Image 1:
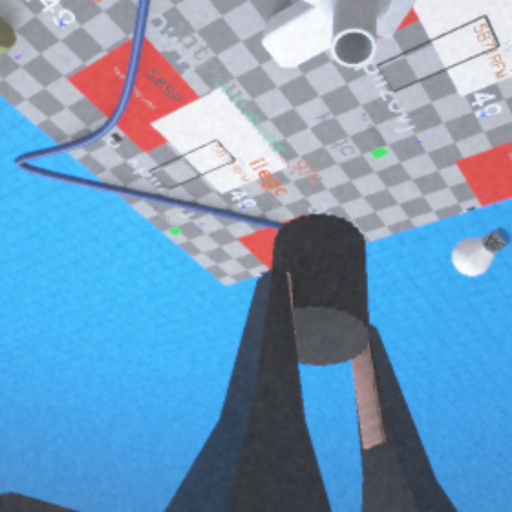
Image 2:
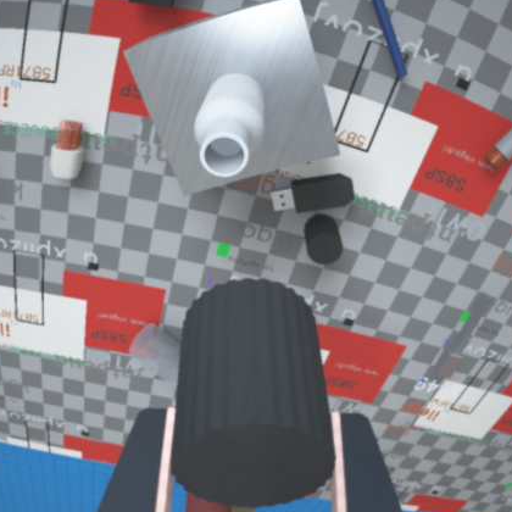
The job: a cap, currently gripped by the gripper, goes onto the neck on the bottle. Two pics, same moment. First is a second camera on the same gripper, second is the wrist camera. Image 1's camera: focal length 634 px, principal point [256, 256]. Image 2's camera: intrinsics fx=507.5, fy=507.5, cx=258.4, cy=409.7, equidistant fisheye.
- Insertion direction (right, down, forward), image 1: [0.11, -0.80, 0.59]
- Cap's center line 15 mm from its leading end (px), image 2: [251, 407]
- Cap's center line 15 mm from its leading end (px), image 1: [318, 298]
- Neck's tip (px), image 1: [353, 48]

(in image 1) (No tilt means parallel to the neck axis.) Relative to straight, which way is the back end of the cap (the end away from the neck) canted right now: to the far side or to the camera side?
Camera side

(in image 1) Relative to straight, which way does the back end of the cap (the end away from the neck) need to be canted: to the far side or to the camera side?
Far side
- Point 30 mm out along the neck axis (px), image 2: [216, 195]

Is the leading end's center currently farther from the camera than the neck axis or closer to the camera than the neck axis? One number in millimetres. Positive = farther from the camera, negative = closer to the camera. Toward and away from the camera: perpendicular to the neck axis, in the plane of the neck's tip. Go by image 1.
-6
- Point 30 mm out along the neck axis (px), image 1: [351, 113]
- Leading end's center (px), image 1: [319, 246]
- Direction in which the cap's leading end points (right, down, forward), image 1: [0.08, -0.74, 0.67]

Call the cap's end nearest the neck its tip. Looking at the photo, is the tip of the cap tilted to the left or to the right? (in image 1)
To the left.

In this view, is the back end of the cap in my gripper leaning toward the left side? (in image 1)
No
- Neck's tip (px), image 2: [224, 155]
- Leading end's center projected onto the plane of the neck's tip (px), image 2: [254, 155]
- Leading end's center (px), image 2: [249, 330]
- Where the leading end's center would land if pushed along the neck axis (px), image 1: [333, 30]

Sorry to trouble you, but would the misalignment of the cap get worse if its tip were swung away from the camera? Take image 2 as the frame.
No

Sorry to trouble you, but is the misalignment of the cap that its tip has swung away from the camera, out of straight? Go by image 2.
No
